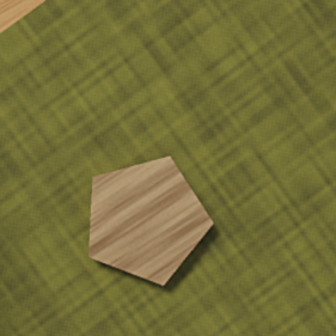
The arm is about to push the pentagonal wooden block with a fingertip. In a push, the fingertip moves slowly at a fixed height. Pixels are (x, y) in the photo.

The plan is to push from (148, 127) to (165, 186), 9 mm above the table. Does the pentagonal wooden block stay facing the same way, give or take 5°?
No.
